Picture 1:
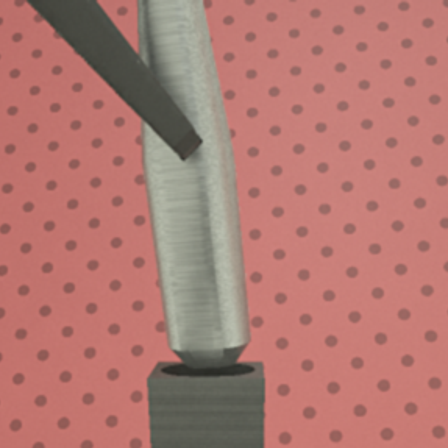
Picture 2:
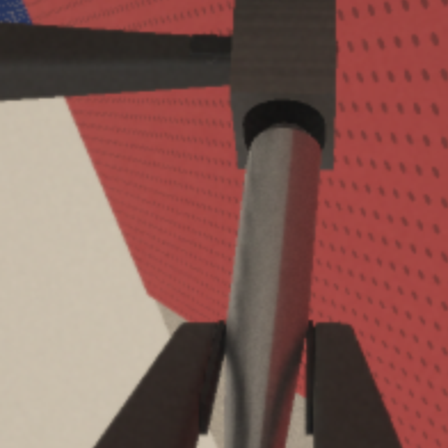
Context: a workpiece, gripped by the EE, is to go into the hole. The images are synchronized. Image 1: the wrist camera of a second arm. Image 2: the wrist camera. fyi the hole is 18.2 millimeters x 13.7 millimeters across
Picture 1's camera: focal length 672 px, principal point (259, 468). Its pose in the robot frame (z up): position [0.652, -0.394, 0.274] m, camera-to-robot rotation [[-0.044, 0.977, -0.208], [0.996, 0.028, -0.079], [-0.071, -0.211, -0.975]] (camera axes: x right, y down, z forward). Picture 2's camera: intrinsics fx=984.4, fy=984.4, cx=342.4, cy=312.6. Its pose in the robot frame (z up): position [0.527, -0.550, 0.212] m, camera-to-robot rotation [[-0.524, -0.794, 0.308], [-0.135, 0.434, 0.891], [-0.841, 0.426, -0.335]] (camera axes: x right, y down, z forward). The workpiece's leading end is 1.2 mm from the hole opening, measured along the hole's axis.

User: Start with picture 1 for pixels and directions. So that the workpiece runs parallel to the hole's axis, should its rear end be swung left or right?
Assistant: Right
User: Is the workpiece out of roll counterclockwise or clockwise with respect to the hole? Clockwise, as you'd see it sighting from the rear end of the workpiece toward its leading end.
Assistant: Clockwise
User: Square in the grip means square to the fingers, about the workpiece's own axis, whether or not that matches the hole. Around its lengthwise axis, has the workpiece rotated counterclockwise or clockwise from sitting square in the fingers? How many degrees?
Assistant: Clockwise, 12.5 degrees
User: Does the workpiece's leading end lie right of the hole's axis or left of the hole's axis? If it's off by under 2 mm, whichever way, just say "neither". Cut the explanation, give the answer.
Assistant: neither
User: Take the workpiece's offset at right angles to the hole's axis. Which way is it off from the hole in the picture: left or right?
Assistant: Right
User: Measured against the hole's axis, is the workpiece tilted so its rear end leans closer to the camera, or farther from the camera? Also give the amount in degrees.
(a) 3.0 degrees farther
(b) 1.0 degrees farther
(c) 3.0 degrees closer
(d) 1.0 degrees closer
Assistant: c
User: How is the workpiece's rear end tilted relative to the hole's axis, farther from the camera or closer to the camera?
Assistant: Closer
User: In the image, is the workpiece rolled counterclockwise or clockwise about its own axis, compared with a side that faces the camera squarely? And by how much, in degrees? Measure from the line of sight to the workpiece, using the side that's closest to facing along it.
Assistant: Clockwise, 16.3 degrees
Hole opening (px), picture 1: (208, 369)
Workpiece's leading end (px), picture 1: (212, 363)
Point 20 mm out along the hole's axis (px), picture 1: (205, 260)
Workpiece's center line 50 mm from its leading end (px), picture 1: (176, 63)
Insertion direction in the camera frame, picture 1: [0.00, 0.94, 0.33]
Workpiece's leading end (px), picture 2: (285, 142)
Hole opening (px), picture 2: (284, 133)
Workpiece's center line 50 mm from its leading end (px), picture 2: (257, 413)
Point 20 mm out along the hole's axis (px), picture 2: (282, 237)
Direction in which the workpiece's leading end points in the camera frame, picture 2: [0.05, -0.85, 0.52]
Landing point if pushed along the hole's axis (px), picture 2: (285, 136)
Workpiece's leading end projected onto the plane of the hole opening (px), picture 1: (212, 369)
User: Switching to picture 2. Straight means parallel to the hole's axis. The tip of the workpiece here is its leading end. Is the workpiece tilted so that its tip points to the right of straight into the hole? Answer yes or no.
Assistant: yes
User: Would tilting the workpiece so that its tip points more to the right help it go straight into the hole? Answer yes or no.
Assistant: no
